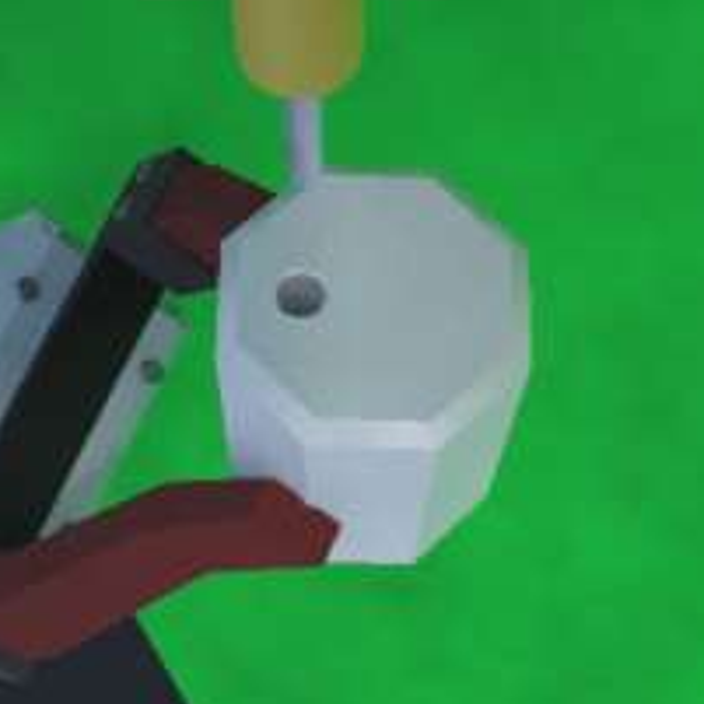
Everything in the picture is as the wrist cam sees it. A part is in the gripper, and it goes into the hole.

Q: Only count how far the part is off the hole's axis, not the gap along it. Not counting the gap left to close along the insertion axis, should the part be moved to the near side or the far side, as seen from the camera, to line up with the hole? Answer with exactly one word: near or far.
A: near
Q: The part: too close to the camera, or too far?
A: Too far
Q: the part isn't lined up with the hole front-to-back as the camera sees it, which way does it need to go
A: forward, toward the camera
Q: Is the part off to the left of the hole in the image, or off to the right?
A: It's off to the right.
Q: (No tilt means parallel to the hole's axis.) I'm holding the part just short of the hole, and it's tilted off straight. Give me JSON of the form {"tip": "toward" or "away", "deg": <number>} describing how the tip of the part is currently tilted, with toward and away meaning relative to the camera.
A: {"tip": "away", "deg": 4}
